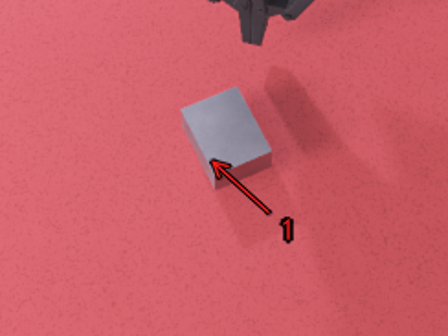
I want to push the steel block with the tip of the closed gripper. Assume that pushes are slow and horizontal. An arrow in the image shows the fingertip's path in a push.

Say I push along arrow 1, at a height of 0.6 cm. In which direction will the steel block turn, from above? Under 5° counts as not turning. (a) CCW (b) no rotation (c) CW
c
